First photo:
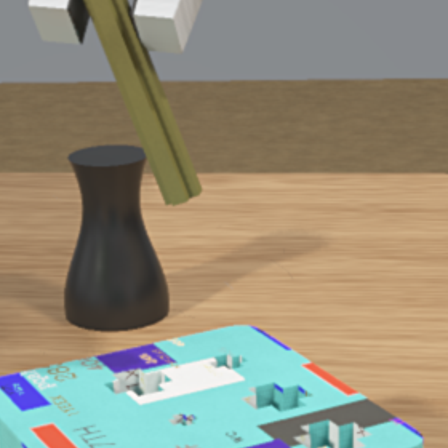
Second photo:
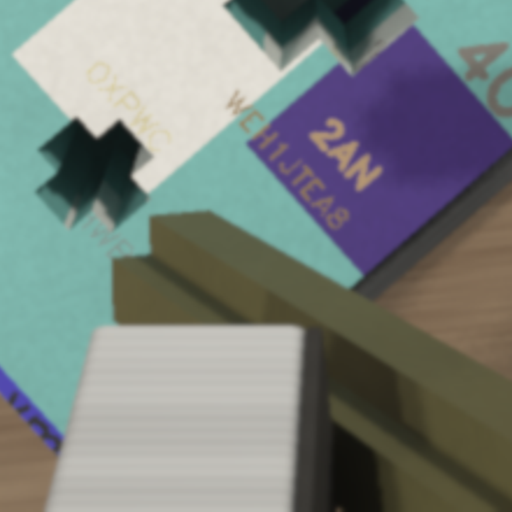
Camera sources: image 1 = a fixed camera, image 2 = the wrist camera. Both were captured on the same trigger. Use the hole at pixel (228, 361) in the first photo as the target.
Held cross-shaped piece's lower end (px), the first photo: (184, 197)
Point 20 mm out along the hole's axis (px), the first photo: (225, 288)
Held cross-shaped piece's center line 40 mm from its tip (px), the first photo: (124, 47)
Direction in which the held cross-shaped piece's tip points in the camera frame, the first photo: [0.37, 0.89, 0.28]
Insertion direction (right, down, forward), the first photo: [0.05, 0.94, 0.34]
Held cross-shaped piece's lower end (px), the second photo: (180, 281)
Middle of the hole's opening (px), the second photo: (94, 174)
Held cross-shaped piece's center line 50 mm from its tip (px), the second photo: (489, 495)
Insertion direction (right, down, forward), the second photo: [-0.09, -0.06, 0.99]
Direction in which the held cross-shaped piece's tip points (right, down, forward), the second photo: [-0.40, -0.01, 0.92]
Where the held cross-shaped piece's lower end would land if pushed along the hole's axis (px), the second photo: (204, 142)
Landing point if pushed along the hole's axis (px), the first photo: (191, 363)
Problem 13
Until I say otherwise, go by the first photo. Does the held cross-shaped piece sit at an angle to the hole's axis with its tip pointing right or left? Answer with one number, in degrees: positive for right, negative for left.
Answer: 18.8
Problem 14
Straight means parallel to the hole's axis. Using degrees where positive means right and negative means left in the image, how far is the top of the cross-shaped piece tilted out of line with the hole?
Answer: -18.8°
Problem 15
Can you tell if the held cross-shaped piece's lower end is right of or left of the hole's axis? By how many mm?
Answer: Left, 10 mm
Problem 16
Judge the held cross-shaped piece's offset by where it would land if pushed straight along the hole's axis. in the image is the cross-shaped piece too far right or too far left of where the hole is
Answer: too far left
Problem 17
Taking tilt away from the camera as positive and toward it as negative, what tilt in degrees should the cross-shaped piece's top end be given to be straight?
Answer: -1.7°
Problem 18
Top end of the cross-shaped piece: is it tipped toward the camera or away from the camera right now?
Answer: away
